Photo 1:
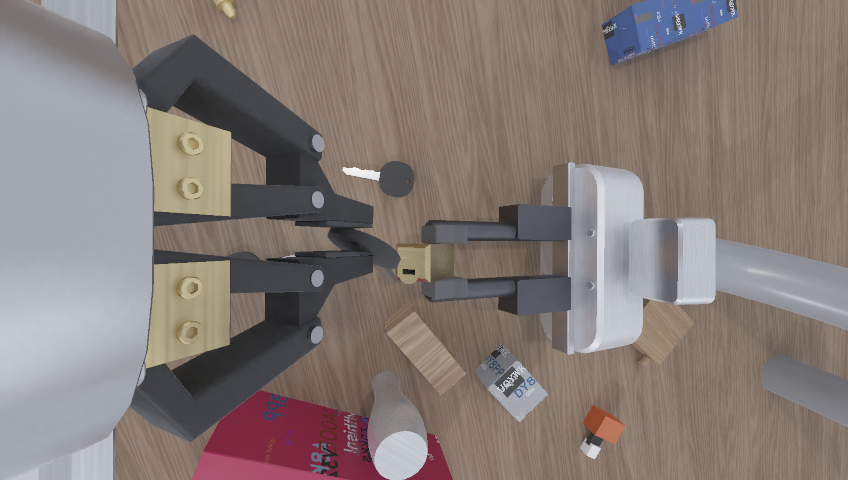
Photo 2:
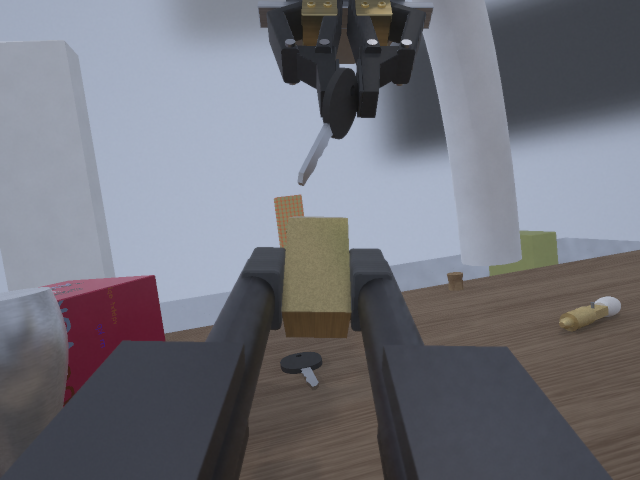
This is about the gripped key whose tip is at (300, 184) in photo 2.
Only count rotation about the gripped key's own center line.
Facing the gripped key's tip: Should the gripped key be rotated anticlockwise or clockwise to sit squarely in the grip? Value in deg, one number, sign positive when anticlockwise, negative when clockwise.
-17

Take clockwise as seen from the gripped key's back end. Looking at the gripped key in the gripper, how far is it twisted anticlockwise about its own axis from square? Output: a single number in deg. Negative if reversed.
-17

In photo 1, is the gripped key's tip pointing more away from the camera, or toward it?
away

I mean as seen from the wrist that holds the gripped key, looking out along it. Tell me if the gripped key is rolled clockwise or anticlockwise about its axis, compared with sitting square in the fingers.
clockwise
